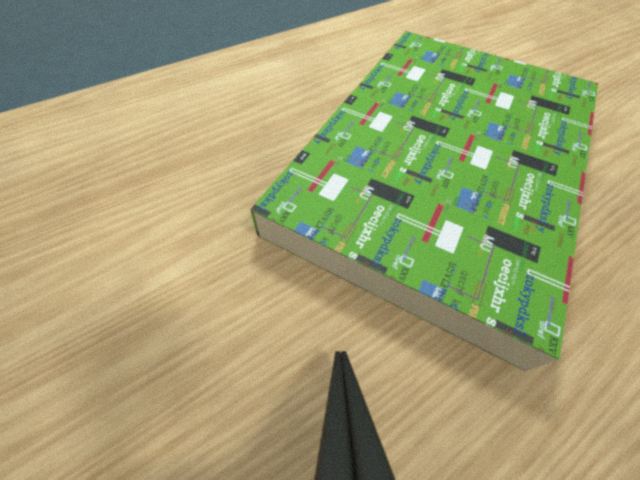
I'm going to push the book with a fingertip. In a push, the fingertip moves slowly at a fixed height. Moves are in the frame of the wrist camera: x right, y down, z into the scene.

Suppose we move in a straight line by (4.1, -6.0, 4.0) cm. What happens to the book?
It slides along with almost no turn.
